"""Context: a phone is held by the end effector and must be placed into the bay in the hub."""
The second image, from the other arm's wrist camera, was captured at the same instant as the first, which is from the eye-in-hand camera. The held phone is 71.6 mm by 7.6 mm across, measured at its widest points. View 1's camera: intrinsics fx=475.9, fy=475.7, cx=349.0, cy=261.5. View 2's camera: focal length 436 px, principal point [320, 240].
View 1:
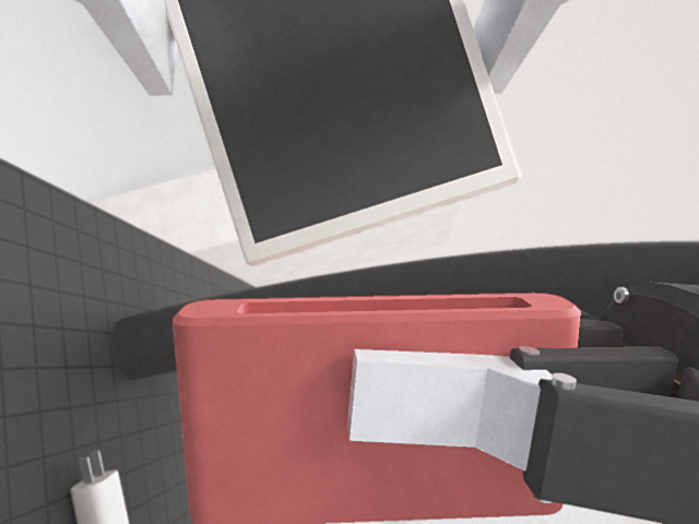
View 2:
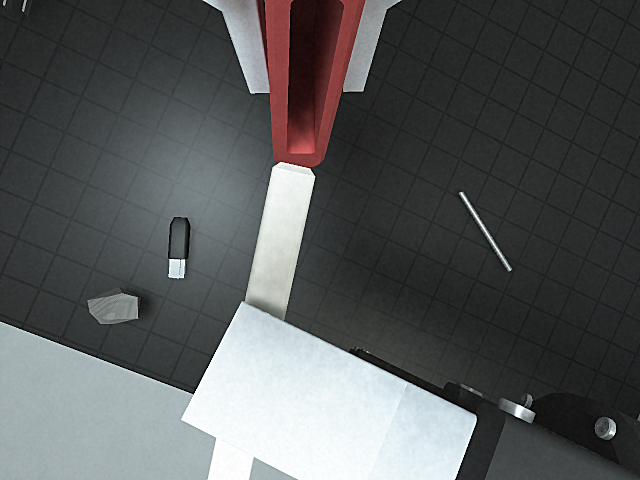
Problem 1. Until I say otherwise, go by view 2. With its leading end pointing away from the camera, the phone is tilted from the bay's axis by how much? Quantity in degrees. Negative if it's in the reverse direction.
-16

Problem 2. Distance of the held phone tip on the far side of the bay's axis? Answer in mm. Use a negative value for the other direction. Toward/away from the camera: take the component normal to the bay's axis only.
-0.3

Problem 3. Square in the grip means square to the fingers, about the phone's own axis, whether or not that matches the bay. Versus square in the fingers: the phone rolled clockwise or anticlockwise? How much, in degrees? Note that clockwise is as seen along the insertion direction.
clockwise, 2 degrees
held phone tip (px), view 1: [384, 225]
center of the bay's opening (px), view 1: [384, 304]
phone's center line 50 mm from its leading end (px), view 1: [324, 38]
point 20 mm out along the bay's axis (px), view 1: [385, 227]
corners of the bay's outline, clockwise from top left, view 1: [242, 302], [519, 296], [535, 307], [235, 313]
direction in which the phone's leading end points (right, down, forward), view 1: [0.30, 0.95, -0.01]
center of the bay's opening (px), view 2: [306, 100]
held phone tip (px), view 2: [295, 173]
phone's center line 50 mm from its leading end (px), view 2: [255, 361]
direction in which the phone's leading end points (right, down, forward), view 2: [0.22, -0.97, -0.09]
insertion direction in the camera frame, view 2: [-0.02, -0.98, 0.18]
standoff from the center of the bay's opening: 20.1 mm
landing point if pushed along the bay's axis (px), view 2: [294, 99]
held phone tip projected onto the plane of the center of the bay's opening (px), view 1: [383, 301]

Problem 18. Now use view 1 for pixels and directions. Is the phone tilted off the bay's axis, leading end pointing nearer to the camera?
yes
